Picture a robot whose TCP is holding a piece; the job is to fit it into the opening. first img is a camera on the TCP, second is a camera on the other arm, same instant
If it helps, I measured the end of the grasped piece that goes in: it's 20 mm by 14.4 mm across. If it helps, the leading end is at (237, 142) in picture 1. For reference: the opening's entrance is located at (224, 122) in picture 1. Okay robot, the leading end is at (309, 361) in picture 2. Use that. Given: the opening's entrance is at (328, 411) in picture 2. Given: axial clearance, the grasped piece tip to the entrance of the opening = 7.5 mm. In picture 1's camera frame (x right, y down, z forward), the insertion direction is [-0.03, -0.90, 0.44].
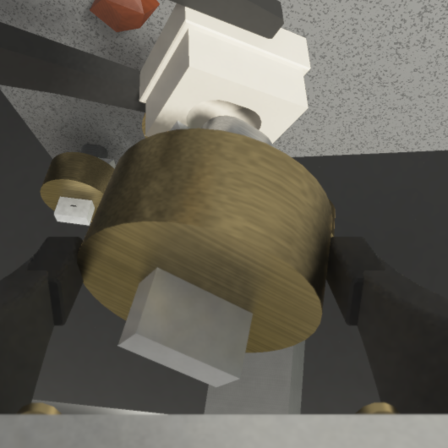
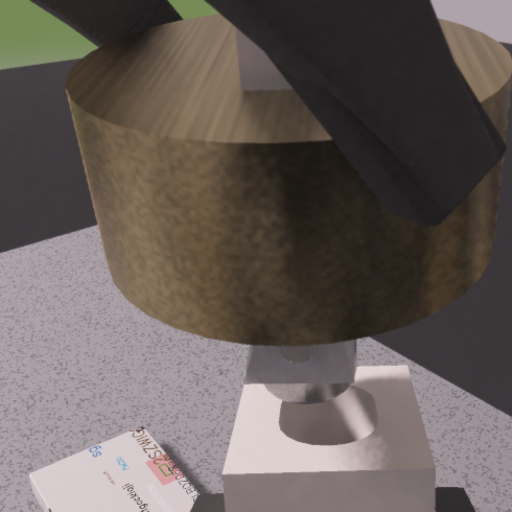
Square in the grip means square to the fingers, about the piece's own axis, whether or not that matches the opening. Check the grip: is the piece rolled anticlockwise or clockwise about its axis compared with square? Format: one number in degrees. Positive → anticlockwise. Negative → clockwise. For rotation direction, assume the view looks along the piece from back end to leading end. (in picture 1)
-29.5
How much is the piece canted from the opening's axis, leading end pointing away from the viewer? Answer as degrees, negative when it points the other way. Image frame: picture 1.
+9.3
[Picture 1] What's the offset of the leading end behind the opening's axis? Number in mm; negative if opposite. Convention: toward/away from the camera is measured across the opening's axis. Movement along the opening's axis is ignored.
-1.2
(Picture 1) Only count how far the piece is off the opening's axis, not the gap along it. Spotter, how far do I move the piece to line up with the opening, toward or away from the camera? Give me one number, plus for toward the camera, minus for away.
-1.2 mm
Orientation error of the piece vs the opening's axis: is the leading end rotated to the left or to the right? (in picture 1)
Right
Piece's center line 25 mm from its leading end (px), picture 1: (217, 219)
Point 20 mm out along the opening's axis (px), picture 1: (227, 187)
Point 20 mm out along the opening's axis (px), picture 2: (324, 285)
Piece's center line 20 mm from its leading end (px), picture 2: (302, 247)
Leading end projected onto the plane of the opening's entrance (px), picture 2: (310, 406)
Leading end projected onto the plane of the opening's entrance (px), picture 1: (236, 118)
